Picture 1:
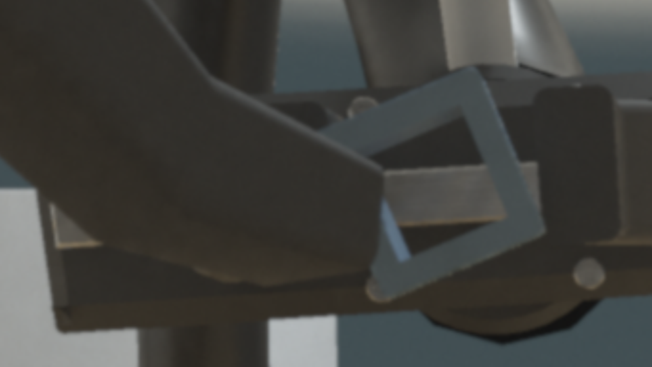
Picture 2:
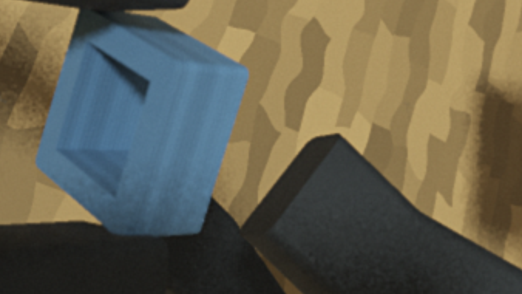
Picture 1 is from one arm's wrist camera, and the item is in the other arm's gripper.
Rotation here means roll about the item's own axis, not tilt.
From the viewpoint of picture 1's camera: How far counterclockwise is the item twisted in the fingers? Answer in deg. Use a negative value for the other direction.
19

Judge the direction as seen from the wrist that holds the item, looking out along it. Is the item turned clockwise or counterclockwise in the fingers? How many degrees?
19° clockwise

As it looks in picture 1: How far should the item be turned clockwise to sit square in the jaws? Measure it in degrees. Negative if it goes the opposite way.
19

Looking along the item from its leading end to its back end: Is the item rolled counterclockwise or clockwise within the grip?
counterclockwise
